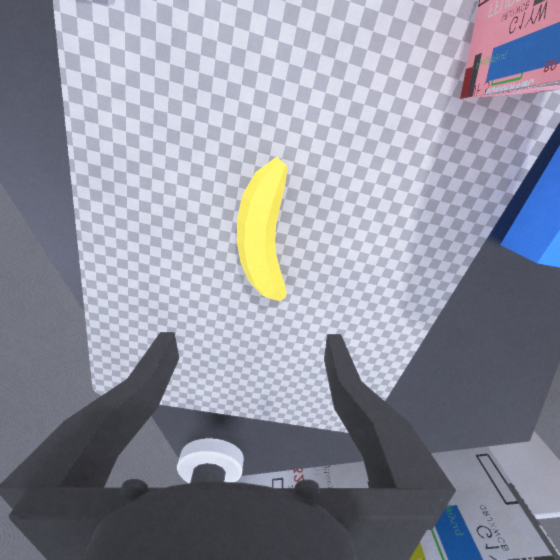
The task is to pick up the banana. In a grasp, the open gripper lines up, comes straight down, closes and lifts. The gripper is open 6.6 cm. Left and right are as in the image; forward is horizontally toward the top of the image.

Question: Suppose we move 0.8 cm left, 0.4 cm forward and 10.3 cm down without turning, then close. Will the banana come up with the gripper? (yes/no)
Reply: no

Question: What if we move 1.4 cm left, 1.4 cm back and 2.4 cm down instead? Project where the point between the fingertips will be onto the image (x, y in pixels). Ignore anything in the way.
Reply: (230, 335)

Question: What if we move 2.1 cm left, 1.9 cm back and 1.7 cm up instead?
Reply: (201, 408)
